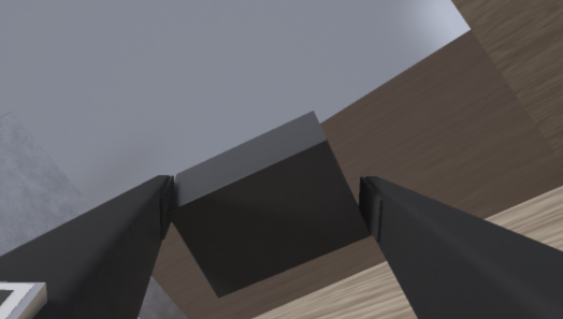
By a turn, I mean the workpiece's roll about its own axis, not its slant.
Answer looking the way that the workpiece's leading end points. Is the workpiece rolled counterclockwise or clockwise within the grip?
Counterclockwise
